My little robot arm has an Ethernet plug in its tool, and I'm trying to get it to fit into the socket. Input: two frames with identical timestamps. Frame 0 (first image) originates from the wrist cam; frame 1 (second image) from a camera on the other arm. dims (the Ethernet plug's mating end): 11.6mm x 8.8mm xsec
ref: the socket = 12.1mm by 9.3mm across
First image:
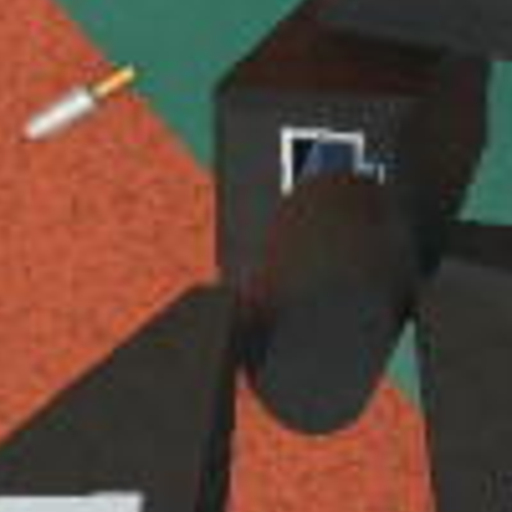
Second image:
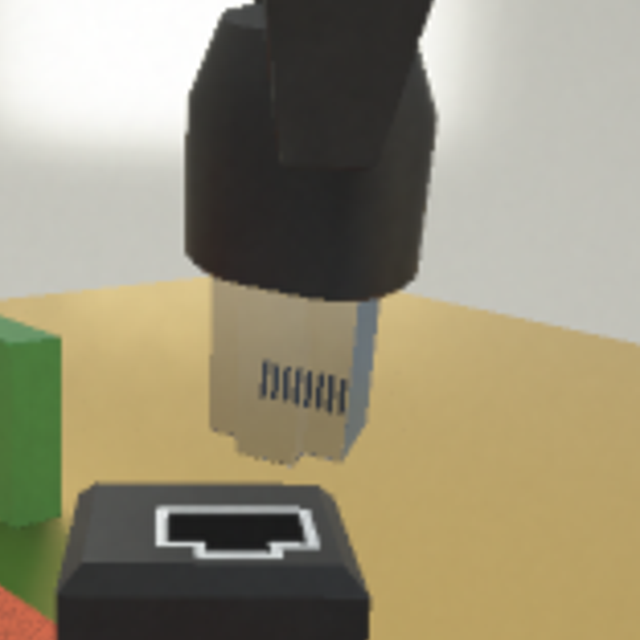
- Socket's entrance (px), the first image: (323, 193)
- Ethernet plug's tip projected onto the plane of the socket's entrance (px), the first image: (347, 159)
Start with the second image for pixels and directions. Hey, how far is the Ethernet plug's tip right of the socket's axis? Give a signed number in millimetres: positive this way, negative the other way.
4.2
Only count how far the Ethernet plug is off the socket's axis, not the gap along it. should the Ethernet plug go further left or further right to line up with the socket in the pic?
further left
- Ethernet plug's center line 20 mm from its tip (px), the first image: (326, 283)
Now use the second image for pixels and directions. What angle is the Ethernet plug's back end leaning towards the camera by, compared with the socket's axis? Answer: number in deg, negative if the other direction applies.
14
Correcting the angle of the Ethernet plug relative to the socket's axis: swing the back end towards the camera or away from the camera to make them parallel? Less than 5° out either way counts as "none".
Away
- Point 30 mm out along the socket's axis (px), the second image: (246, 183)
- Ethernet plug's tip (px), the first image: (325, 194)
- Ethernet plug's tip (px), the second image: (287, 428)
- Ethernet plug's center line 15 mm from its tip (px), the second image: (299, 263)
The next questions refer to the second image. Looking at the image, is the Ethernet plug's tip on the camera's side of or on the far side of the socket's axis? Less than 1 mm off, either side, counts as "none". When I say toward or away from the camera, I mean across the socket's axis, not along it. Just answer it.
Camera's side
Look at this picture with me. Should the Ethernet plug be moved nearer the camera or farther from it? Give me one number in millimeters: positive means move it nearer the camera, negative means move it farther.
-2.4 mm
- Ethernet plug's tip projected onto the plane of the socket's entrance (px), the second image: (282, 539)
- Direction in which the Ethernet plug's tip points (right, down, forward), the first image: [-0.03, -0.18, 0.98]
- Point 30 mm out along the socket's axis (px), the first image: (241, 319)
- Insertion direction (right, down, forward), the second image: [-0.02, 0.95, 0.31]
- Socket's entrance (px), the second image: (235, 527)
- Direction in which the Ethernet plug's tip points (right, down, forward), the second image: [-0.02, 0.85, 0.53]
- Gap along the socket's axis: 10.1 mm
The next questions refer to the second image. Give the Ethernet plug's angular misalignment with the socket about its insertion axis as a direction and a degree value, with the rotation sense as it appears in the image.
clockwise 25 deg
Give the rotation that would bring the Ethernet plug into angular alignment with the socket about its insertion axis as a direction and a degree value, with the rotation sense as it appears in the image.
anticlockwise 25 deg
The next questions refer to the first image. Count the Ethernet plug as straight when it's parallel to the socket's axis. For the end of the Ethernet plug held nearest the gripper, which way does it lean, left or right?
right
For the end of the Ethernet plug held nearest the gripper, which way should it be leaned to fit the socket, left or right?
left
